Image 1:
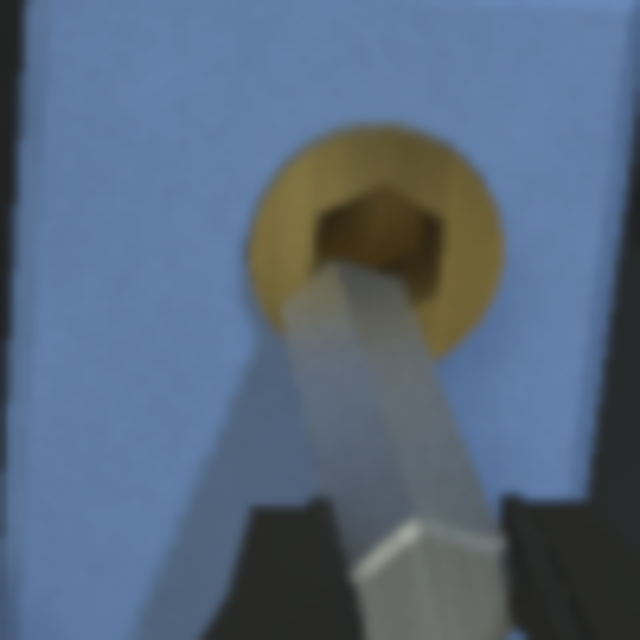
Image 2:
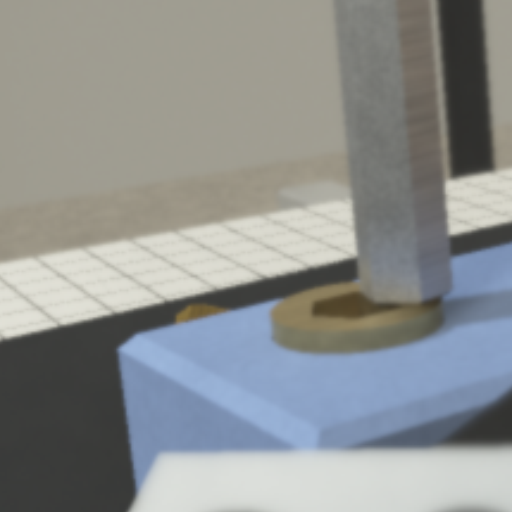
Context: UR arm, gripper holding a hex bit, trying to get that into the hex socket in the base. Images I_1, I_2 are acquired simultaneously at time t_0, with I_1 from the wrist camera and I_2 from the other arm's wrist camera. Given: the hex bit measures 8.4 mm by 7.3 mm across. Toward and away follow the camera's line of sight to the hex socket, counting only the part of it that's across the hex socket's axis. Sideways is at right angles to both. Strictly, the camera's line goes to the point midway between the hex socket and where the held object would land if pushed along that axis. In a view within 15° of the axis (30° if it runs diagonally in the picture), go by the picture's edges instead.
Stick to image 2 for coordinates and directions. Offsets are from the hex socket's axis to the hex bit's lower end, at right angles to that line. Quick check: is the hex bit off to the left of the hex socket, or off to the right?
It's off to the right.
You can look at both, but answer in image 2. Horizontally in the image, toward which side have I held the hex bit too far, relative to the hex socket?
The right.
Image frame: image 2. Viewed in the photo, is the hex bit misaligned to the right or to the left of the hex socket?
Right
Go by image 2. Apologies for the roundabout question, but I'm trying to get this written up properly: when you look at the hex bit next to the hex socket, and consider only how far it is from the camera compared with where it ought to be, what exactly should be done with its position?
Move it closer to the camera
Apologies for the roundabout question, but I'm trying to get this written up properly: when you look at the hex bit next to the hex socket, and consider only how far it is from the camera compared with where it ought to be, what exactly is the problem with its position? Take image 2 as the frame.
It's too far from the camera
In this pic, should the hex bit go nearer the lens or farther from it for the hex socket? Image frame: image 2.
Nearer
